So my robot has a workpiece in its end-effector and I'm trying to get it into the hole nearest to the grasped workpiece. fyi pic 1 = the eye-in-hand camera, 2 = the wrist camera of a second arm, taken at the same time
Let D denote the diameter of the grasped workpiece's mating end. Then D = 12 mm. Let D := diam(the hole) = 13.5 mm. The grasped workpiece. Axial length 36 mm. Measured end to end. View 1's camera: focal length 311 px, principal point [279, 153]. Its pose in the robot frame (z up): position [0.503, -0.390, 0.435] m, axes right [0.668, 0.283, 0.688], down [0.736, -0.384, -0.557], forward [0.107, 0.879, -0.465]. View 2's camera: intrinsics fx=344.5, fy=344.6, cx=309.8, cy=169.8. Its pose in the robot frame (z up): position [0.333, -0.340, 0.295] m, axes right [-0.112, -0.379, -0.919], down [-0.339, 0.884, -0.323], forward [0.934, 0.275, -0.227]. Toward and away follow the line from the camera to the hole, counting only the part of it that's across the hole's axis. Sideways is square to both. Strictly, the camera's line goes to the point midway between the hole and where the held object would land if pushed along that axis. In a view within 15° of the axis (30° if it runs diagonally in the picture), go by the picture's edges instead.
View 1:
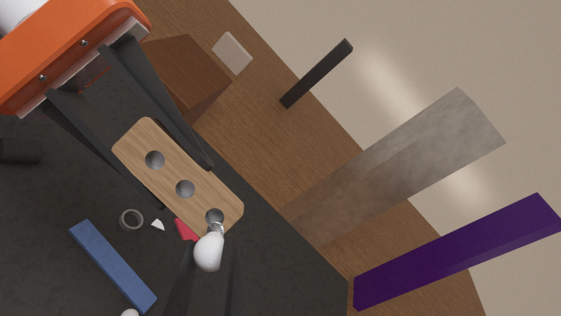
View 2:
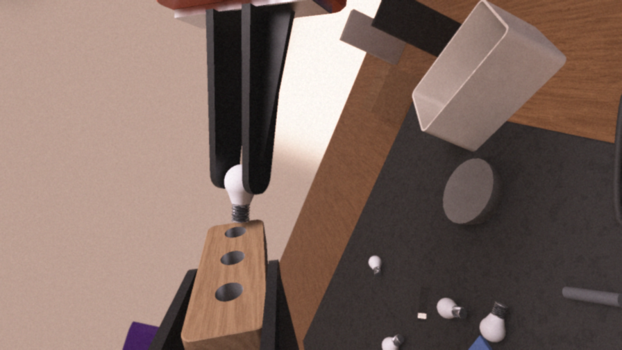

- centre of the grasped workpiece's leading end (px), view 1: [215, 228]
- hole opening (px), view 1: [214, 217]
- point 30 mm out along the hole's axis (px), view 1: [207, 231]
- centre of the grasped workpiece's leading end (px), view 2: [240, 220]
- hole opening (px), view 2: [235, 232]
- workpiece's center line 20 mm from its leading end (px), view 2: [241, 190]
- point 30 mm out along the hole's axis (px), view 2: [227, 188]
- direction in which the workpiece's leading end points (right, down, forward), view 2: [-0.07, 0.99, 0.12]
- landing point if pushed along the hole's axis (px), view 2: [241, 226]
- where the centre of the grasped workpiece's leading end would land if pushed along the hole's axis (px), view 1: [216, 226]

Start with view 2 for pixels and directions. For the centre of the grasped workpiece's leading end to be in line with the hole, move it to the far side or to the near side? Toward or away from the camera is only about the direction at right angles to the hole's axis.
near side

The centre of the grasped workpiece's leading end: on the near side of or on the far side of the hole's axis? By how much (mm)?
far side, 5.2 mm

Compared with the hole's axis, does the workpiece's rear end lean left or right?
right

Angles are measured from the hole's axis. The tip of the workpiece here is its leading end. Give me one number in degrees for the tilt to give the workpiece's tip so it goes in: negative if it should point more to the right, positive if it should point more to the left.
-12°

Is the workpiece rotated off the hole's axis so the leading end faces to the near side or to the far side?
near side

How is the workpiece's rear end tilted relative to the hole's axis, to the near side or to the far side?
far side

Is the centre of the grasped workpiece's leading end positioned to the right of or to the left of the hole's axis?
right

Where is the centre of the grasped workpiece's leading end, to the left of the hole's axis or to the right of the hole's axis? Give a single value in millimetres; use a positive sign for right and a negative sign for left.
4.3
